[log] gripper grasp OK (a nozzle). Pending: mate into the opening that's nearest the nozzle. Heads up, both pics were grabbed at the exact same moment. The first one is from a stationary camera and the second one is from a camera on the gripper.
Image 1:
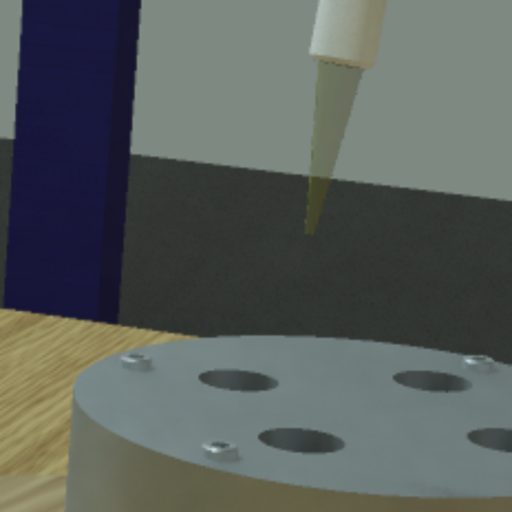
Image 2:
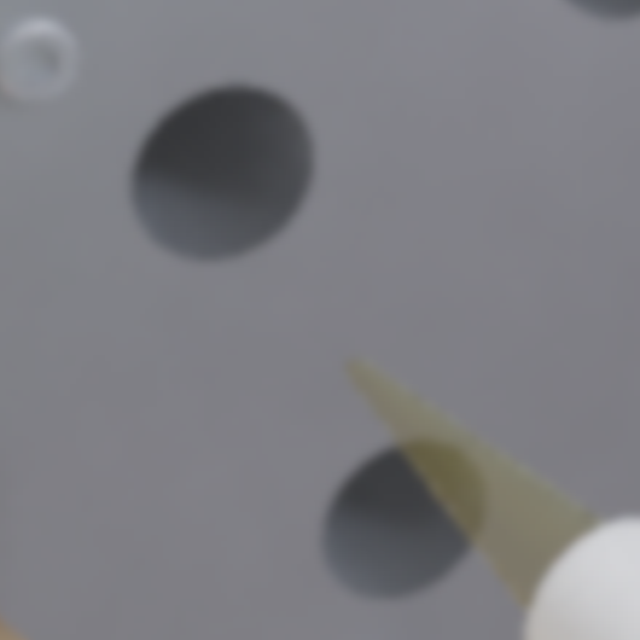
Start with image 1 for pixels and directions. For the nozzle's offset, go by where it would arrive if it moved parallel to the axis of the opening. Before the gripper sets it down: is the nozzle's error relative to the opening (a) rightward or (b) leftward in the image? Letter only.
b

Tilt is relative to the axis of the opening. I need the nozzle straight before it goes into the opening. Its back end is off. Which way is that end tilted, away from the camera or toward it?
Away from the camera.

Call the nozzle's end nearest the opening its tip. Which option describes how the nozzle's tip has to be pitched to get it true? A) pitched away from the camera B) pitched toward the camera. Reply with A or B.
A

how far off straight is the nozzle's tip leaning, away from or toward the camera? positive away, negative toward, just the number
-9°

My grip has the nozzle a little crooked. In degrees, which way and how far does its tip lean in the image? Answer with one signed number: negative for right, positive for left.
6°

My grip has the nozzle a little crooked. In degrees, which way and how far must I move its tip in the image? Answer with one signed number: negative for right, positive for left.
-6°

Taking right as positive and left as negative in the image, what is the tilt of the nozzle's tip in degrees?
-6°

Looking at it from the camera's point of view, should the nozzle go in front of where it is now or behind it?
behind

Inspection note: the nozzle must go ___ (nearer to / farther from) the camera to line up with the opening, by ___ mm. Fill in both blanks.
Farther from, 2.5 mm
